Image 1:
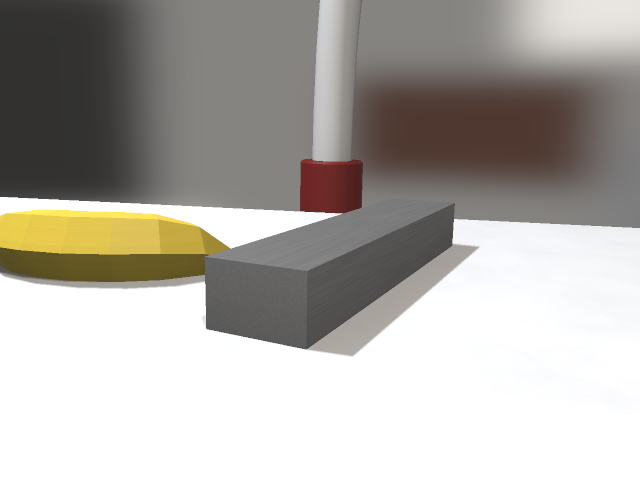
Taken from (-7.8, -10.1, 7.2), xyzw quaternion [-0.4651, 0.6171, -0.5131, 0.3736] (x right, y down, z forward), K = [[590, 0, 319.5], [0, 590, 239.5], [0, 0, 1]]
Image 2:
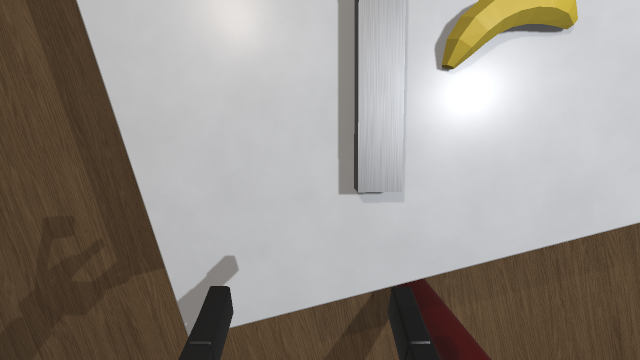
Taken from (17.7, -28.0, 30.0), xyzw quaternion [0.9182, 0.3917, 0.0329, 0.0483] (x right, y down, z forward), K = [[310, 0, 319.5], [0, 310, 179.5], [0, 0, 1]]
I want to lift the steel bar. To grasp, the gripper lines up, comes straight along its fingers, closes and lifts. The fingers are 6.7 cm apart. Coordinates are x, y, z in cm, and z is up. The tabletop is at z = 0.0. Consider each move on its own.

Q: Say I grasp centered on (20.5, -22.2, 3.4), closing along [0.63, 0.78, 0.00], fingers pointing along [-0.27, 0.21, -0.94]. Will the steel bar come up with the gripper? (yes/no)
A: no

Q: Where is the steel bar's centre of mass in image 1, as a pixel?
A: (362, 249)

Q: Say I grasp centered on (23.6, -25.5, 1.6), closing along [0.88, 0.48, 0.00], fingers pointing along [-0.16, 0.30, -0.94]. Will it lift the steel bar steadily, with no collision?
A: No.
